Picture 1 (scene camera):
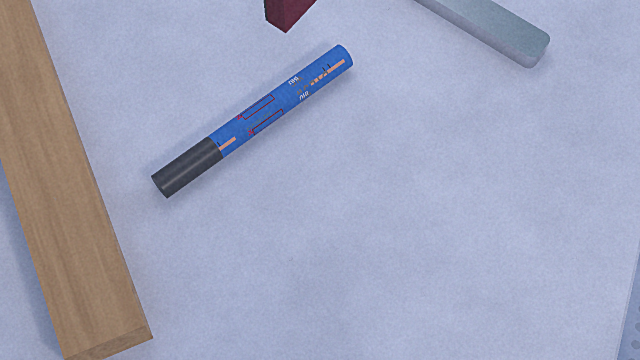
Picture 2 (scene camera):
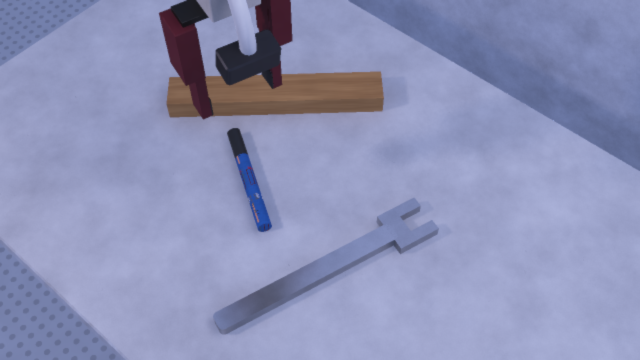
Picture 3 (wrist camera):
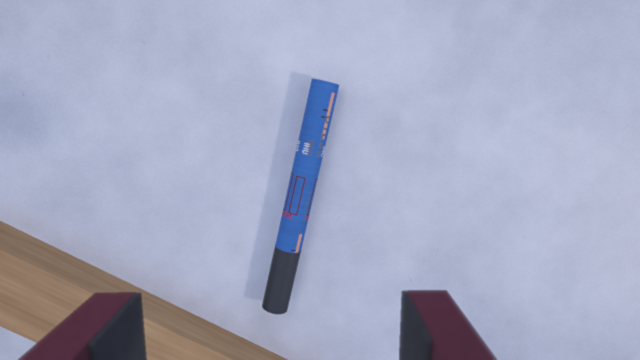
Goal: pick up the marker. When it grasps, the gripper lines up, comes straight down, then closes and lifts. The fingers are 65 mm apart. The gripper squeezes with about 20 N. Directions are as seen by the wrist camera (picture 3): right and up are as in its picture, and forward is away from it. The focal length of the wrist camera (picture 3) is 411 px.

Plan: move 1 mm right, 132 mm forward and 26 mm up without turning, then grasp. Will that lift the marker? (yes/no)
no
